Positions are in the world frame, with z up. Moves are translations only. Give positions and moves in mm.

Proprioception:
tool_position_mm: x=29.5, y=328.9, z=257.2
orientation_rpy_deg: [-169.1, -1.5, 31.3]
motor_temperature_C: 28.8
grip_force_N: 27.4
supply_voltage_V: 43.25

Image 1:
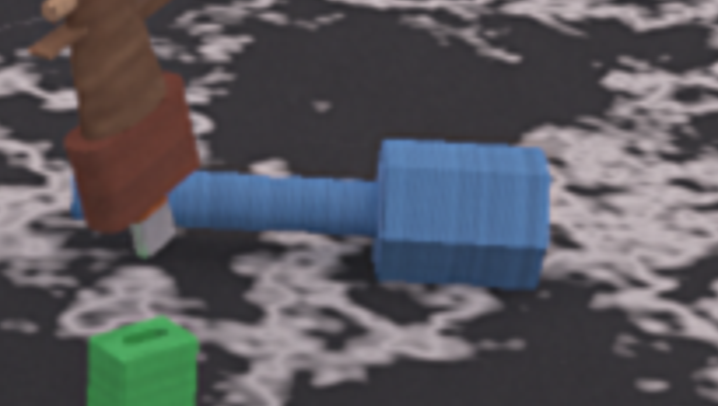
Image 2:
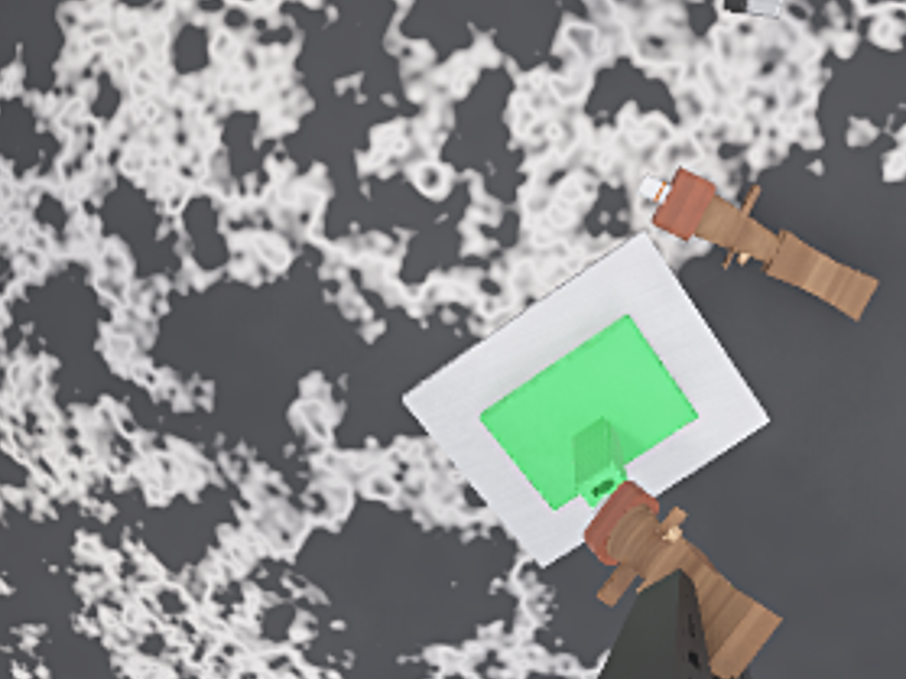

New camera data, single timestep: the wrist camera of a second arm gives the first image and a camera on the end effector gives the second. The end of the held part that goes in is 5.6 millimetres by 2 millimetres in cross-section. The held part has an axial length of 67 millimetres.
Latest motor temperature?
28.8 C
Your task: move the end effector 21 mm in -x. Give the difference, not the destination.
x=-21.0, y=0.0, z=0.0
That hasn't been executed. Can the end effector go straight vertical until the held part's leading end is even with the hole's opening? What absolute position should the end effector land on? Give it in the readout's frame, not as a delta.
x=29.5, y=328.9, z=244.8
